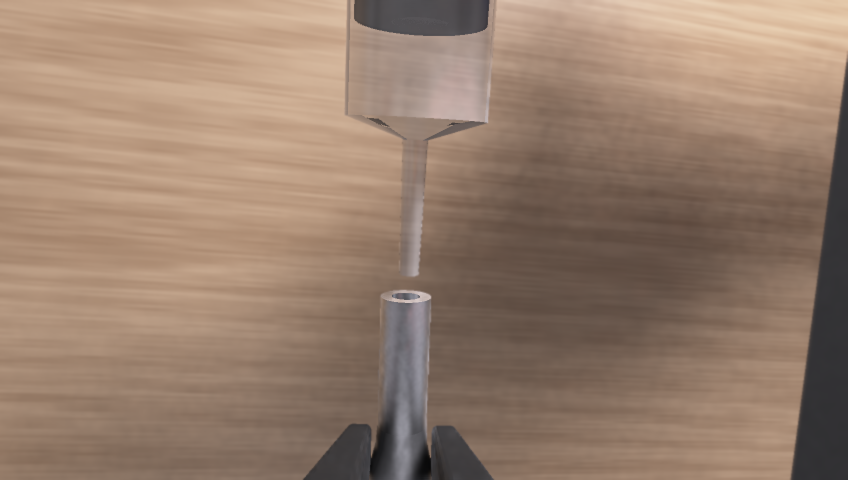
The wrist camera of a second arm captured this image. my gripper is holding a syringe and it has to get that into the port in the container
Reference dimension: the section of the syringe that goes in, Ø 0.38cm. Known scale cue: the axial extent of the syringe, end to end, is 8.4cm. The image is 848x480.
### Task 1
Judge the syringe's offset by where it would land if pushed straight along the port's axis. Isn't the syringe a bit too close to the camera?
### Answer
Yes
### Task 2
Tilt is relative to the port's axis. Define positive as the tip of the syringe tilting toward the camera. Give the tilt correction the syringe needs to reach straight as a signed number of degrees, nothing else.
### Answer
3
